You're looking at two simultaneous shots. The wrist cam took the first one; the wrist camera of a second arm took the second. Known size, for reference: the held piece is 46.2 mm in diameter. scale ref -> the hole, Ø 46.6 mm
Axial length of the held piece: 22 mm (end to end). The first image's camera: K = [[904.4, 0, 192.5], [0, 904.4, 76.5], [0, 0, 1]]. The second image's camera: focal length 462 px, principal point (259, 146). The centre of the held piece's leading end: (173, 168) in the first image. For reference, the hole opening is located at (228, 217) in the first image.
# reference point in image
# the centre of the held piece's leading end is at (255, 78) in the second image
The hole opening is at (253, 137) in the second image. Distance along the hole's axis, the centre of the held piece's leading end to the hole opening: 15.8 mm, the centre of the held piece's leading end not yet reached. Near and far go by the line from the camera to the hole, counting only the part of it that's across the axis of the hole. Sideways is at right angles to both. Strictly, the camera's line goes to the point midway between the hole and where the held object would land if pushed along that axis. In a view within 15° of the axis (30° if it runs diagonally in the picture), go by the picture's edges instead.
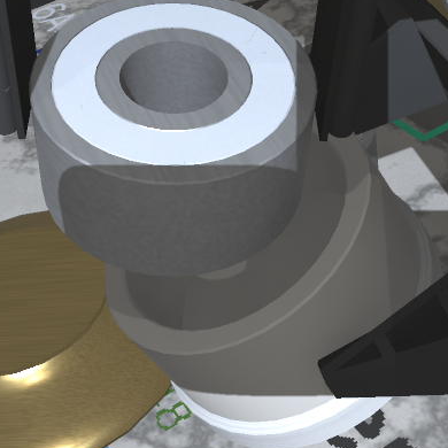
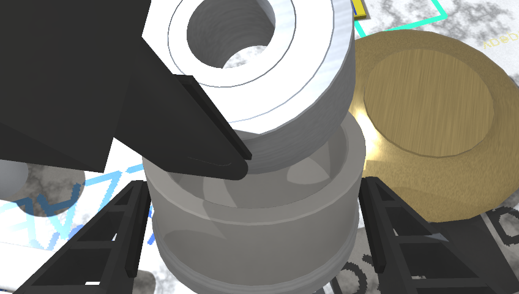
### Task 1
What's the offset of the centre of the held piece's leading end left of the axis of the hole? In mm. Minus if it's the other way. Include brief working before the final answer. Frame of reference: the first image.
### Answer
Leading end at (173, 168), hole at (228, 217)
Gap along the axis ≈ 15.8 mm
Pushed straight in, it lands at (217, 222)
Its miss has a component of 12.0 px left
Scale that way ≈ 5.4 px/mm
Offset = 12.0 / 5.4 = 2.2 mm
Answer: 2.2

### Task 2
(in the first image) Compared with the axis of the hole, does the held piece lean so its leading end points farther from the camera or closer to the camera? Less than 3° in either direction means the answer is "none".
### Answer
farther

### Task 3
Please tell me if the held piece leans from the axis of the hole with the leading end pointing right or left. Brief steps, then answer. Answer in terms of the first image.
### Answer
Leading end at (173, 168)
20 mm back along its center line: (173, 84)
If it were straight, that would be at (110, 91)
The difference has a component of 53.3 px right
At about 6.1 px/mm, that's 53.3 / 6.1 = 8.7 mm
Its back end leans asin(8.7 / 20) = 26° that way, so its leading end points left
Answer: left

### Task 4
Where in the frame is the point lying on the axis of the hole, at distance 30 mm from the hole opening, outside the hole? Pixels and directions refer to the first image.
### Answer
(141, 109)

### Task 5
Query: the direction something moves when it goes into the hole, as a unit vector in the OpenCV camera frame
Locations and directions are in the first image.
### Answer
[0.51, 0.69, 0.52]

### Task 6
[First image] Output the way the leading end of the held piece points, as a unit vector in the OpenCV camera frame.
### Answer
[-0.02, 0.75, 0.66]

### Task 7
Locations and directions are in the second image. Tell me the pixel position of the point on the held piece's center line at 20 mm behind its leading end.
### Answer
(232, 32)

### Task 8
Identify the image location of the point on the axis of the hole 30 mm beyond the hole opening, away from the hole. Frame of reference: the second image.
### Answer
(251, 27)

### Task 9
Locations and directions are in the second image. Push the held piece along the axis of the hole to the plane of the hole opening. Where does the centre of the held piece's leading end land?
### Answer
(256, 131)
